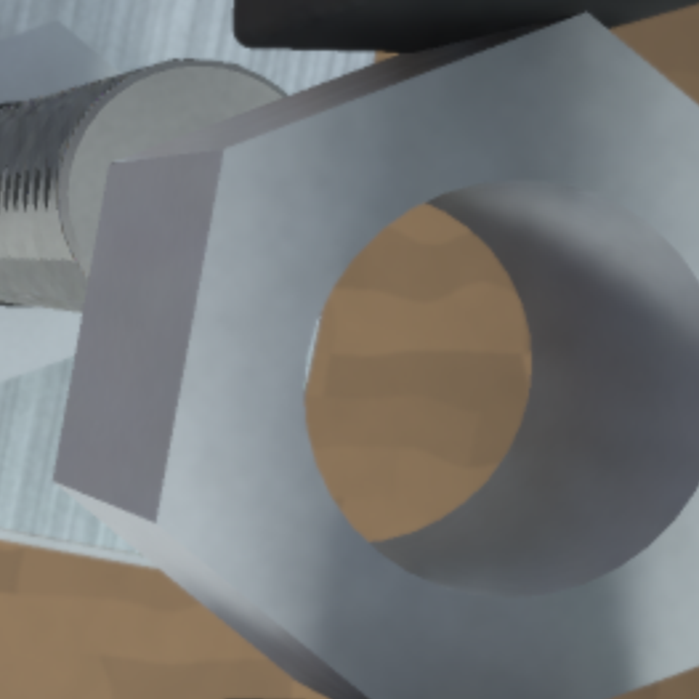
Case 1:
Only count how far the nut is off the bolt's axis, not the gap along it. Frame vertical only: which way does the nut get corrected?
Toward the top

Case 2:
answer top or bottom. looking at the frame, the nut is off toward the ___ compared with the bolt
bottom

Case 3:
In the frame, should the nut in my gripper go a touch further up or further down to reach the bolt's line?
up

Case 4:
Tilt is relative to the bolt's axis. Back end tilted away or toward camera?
away
